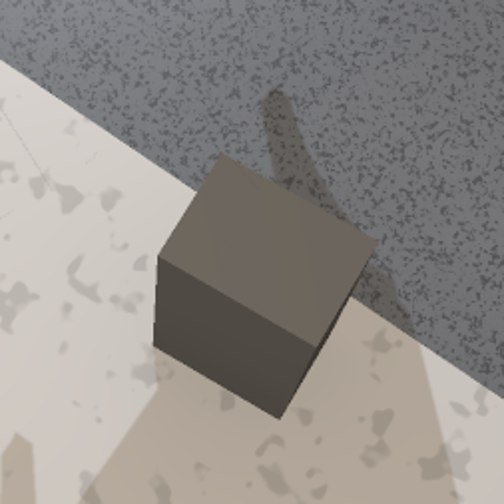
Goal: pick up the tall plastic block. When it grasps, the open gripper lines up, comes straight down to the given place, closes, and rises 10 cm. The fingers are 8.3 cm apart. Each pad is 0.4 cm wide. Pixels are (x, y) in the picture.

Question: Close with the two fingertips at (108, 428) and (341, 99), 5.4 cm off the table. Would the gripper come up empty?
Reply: No
